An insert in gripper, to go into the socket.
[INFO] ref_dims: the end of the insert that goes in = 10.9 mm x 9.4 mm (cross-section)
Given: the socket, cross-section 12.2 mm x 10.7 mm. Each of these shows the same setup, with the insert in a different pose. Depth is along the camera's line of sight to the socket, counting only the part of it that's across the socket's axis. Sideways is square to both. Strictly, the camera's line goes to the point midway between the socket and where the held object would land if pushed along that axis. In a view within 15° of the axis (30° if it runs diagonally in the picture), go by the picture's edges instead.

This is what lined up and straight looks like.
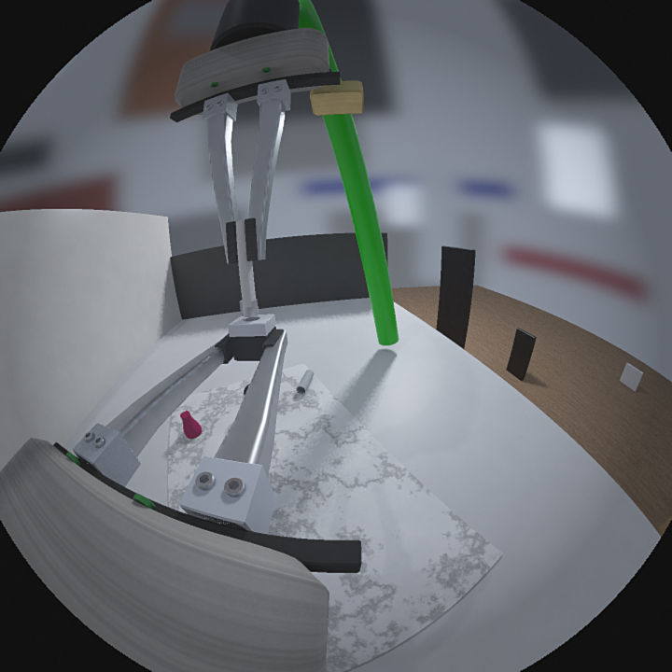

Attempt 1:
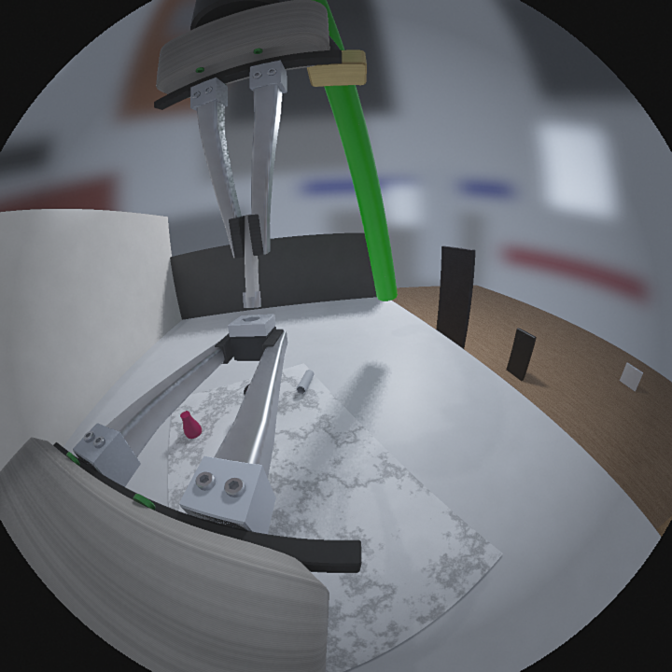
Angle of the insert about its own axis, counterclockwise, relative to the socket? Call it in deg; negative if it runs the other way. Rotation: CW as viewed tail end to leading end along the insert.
0.0

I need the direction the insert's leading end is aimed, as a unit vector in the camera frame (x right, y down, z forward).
[0.04, 0.98, 0.18]

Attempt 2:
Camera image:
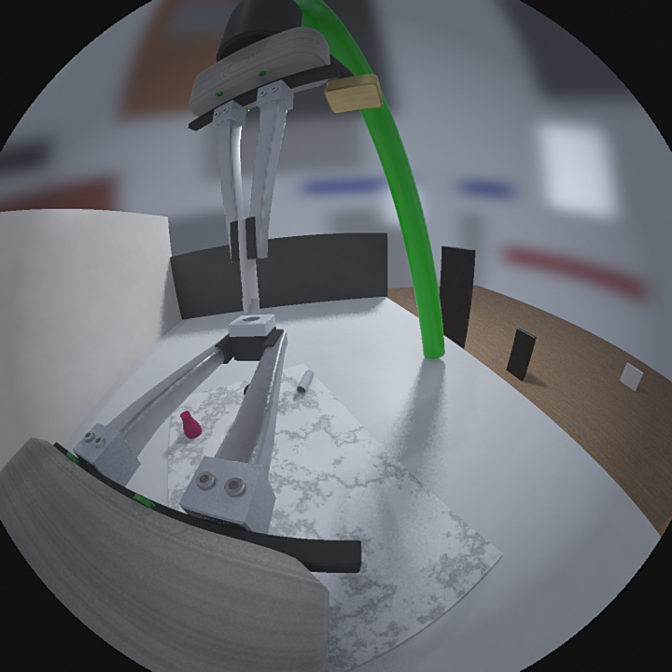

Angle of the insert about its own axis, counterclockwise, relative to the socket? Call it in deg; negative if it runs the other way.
-15.0

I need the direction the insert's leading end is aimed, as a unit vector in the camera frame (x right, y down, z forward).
[0.03, 0.95, 0.31]

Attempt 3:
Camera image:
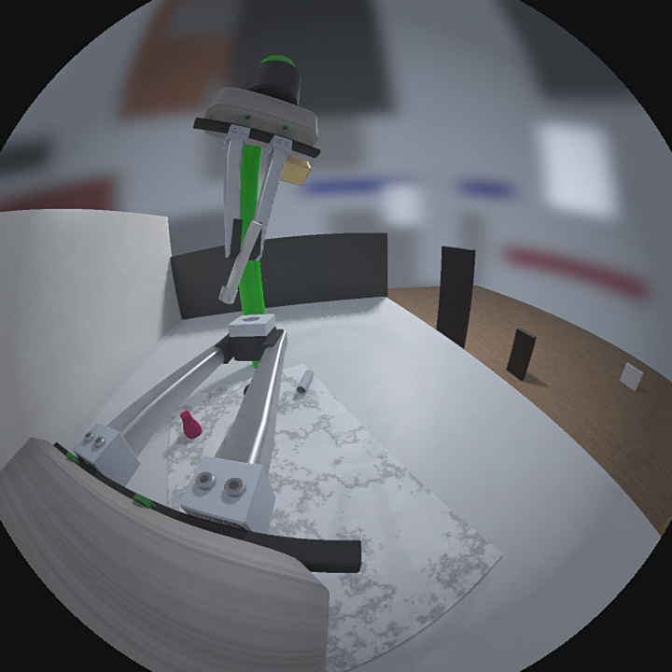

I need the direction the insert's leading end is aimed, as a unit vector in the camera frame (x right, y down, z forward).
[-0.45, 0.82, 0.35]

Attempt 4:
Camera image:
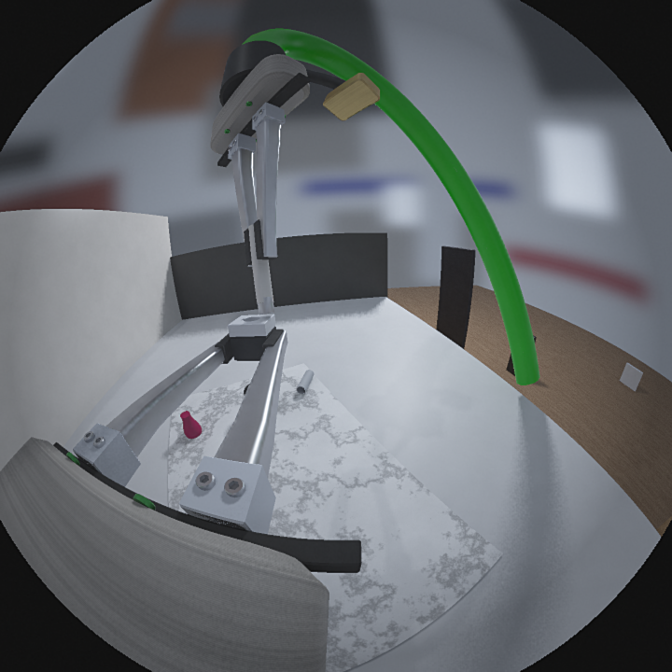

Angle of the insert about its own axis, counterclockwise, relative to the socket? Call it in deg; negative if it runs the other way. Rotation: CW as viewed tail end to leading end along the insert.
-27.9

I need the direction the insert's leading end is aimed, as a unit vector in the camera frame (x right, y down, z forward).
[0.15, 0.98, 0.09]

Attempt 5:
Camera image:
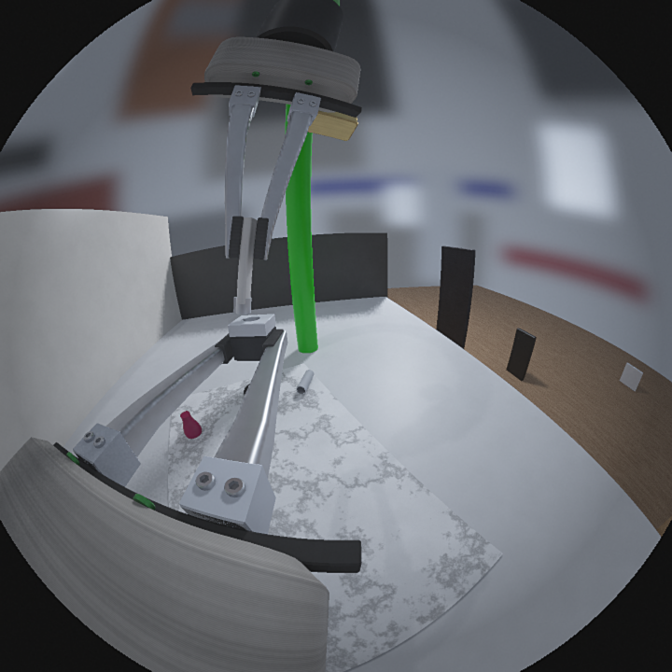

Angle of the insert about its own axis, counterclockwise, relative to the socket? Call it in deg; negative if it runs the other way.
-1.2

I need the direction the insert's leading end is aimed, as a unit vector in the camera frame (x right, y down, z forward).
[-0.12, 0.95, 0.27]

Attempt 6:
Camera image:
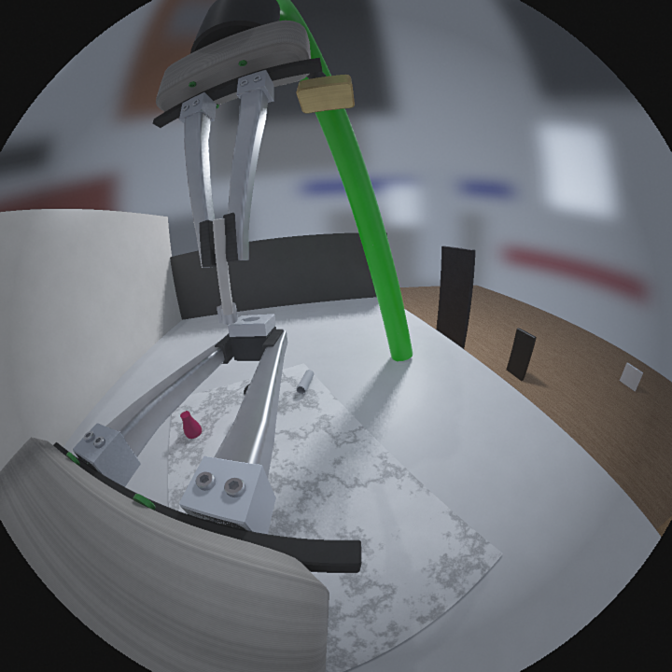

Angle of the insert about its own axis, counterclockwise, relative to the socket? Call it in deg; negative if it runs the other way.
25.5

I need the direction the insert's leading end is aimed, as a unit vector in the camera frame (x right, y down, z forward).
[-0.05, 0.85, 0.52]

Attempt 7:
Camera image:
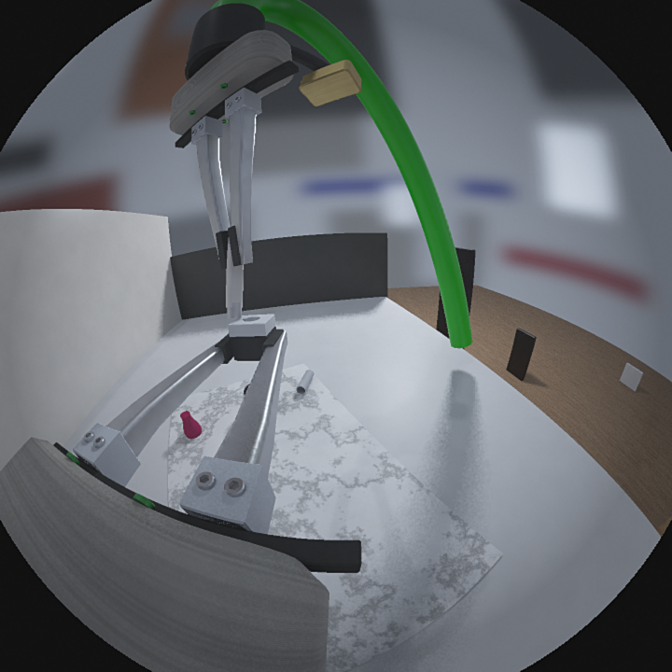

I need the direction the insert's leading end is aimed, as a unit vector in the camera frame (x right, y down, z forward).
[-0.01, 0.99, 0.12]
